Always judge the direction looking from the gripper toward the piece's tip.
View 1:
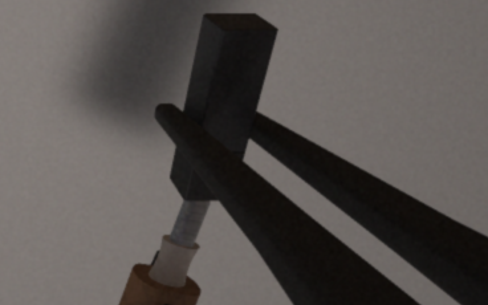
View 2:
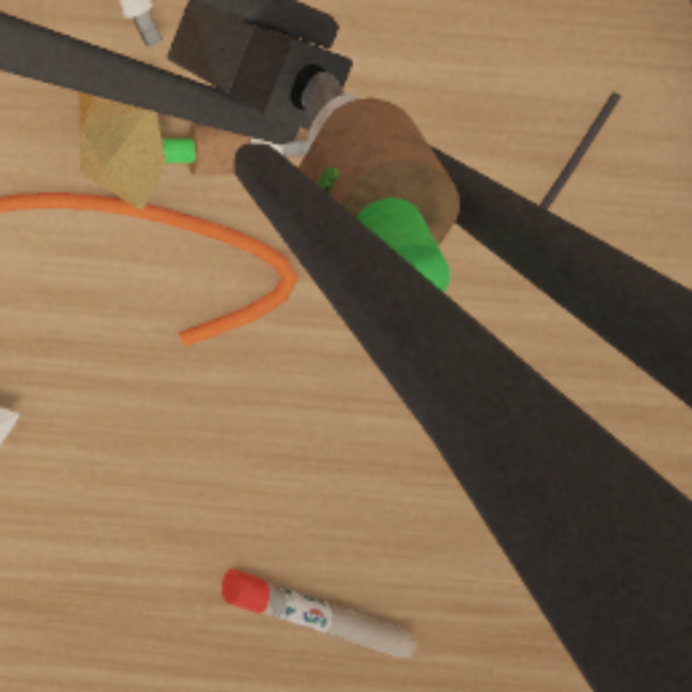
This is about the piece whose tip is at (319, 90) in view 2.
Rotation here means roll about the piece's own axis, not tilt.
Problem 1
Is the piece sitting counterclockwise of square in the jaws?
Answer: No

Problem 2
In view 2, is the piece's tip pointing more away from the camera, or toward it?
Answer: Away

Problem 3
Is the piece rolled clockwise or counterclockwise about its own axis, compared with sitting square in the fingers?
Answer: Clockwise
